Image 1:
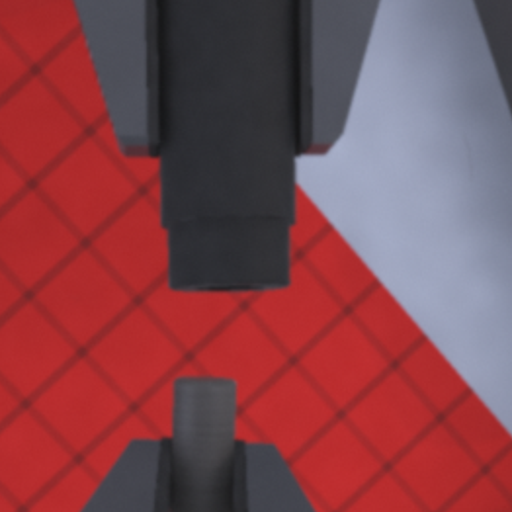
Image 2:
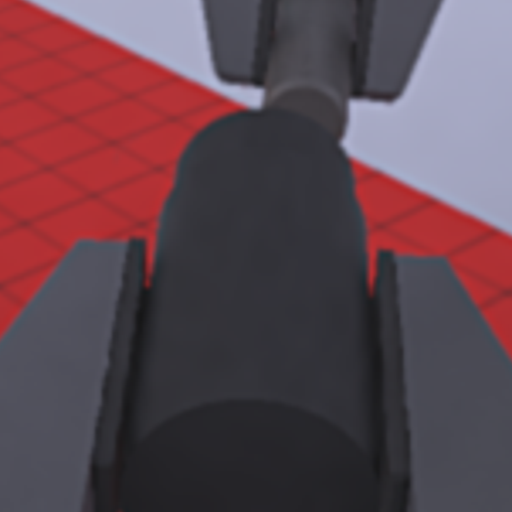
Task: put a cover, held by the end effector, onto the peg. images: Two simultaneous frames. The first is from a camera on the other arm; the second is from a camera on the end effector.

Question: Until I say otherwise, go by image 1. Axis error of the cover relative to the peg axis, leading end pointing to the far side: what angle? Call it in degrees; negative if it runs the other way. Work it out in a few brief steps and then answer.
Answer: If it were straight, the cover would be seen about 91° from end-on
It's seen about 94° from end-on
Its rear end leans 94 - 91 = 3° to the far side, so its leading end points to the near side
Final answer: -3
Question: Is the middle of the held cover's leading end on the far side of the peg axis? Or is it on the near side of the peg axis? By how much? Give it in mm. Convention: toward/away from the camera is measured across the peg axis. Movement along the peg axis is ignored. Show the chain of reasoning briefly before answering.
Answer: Image 1: leading end at (229, 288), peg at (205, 378)
Image 2: leading end at (264, 185), peg at (303, 122)
Let g be the gap along the axis, d the offset away from image 1's camera, and s the offset to the right in image 1
s ≈ 2.9 mm
In image 1 it looks 12.4 mm out along the axis: 1.0 g + 0.08 d = 12.4
In image 2 it looks 6.1 mm out along the axis: 0.44 g + 0.9 d - 0.01 s = 6.1
Solving: g = 12.3 mm, d = 0.8 mm
Final answer: far side, 0.8 mm
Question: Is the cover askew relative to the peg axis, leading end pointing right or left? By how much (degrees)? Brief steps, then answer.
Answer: Leading end at (229, 288)
30 mm back along its center line: (225, 65)
If it were straight, that would be at (237, 61)
The difference has a component of 11.9 px left
At about 7.46 px/mm, that's 11.9 / 7.46 = 1.6 mm
Its rear end leans asin(1.6 / 30) = 3° that way, so its leading end points right
Final answer: right, 3°
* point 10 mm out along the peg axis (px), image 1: (207, 305)
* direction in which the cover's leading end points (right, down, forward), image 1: [0.02, 1.00, 0.05]
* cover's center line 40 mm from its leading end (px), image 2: (250, 484)
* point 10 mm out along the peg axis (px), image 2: (298, 169)
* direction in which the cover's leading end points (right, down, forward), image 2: [0.03, -0.54, 0.84]
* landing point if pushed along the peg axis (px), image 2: (273, 125)
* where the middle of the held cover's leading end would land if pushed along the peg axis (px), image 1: (226, 378)
